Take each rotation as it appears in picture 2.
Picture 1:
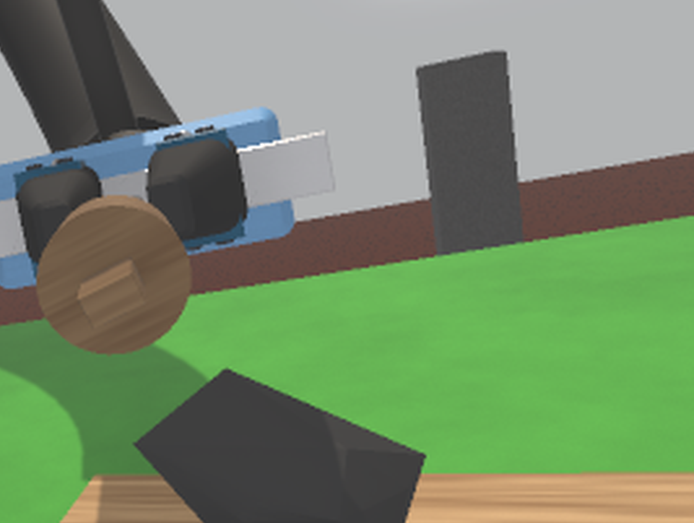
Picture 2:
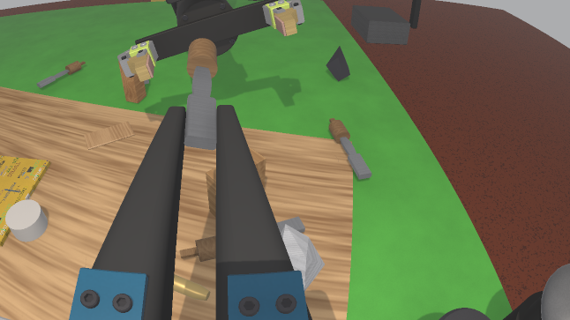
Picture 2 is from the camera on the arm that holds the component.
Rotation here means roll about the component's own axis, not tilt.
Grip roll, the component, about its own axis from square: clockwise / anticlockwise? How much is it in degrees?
15° clockwise
